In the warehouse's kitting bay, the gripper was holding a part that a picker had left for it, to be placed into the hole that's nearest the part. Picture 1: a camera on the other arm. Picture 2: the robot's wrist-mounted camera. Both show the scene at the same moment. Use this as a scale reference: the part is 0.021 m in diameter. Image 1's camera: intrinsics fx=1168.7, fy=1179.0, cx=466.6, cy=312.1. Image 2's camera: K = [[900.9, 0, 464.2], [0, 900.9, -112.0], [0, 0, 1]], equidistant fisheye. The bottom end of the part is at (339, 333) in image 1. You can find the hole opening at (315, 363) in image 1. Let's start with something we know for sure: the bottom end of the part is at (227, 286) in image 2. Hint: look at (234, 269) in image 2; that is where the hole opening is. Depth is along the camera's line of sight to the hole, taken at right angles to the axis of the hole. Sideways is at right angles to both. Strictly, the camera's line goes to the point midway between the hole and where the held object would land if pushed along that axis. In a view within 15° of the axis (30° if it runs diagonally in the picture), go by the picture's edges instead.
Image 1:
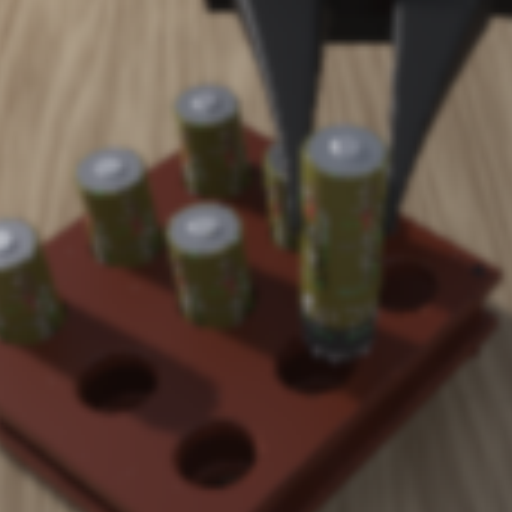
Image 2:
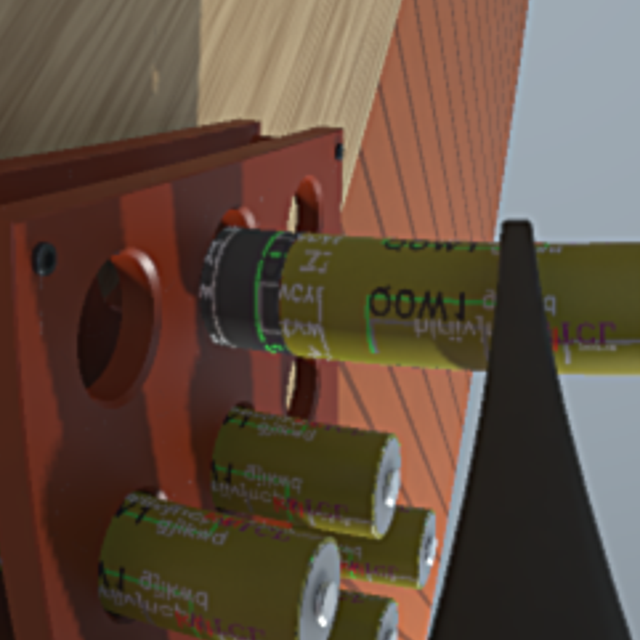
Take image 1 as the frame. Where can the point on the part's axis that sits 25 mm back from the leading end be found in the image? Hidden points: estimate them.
(341, 274)
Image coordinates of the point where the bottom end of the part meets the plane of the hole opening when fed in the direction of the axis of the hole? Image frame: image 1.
(339, 341)
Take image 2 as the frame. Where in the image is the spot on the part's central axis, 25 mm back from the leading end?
(366, 299)
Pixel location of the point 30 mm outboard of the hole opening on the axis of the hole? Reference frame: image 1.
(308, 293)
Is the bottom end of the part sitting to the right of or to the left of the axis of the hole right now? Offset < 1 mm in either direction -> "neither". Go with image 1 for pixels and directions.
Right
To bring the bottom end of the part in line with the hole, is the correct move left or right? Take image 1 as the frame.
Left
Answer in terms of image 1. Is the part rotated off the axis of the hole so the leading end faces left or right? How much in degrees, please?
Left, 4.3 degrees
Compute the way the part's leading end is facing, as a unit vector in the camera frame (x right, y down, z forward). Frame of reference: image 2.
[-0.98, 0.06, 0.21]
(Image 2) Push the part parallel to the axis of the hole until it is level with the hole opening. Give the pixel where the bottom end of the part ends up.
(208, 282)
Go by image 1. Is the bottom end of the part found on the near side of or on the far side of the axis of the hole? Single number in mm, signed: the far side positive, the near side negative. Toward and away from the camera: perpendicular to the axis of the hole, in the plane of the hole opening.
+7.5
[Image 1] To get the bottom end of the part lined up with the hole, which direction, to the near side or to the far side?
Near side
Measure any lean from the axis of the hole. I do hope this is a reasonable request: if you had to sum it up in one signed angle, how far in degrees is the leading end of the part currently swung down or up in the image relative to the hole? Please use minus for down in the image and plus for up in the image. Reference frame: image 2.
-2.2°
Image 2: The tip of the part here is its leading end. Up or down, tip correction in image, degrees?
Up 2.2°
